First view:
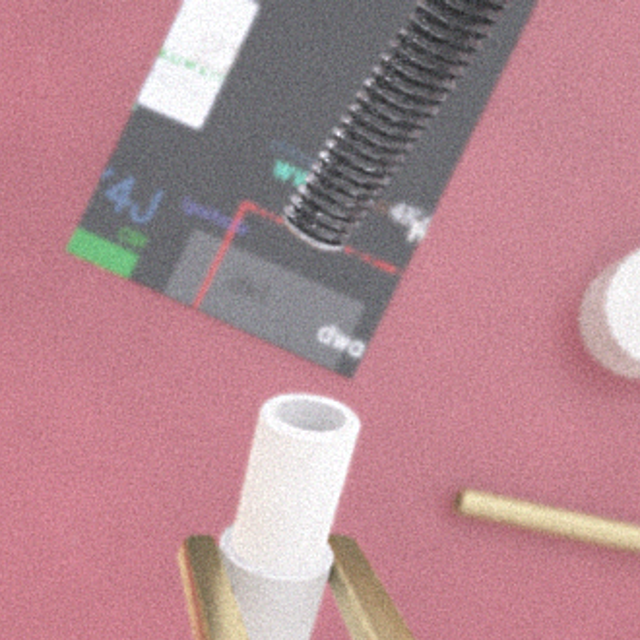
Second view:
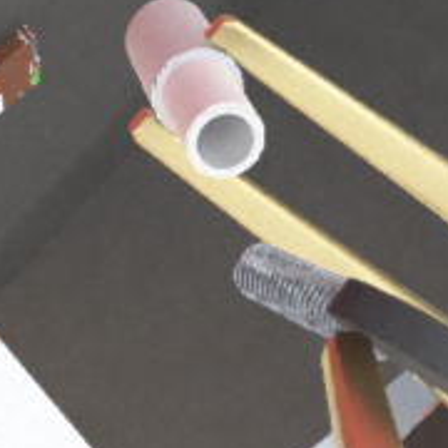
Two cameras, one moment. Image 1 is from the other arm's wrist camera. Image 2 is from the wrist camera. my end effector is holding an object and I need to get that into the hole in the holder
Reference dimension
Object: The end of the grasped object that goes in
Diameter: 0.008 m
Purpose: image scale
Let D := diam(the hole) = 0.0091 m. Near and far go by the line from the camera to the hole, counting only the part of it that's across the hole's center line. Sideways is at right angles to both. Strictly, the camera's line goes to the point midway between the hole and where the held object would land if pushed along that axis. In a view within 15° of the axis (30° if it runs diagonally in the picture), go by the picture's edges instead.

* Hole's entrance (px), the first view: (310, 414)
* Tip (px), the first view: (311, 232)
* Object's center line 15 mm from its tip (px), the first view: (398, 100)
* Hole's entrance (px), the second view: (225, 142)
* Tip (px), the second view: (257, 269)
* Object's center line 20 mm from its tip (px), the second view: (343, 311)
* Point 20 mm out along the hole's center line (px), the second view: (256, 197)
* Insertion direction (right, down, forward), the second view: [-0.09, -0.53, 0.84]
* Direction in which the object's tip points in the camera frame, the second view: [-0.40, -0.33, 0.86]
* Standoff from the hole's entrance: 0.0251 m
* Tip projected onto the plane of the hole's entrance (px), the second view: (219, 194)
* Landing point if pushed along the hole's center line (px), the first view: (265, 434)

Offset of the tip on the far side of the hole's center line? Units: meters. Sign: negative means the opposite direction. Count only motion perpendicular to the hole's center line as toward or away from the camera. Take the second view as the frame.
0.0074

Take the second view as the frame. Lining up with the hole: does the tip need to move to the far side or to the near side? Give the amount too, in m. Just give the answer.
0.0074 m to the near side

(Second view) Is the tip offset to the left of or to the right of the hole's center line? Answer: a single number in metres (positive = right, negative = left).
-0.0046

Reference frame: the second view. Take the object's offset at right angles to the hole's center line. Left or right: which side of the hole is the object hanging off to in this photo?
left

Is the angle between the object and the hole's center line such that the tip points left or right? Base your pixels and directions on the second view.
Left

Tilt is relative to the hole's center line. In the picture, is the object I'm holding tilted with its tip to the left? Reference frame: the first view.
Yes

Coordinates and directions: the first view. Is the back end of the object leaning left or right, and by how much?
Right, 21°
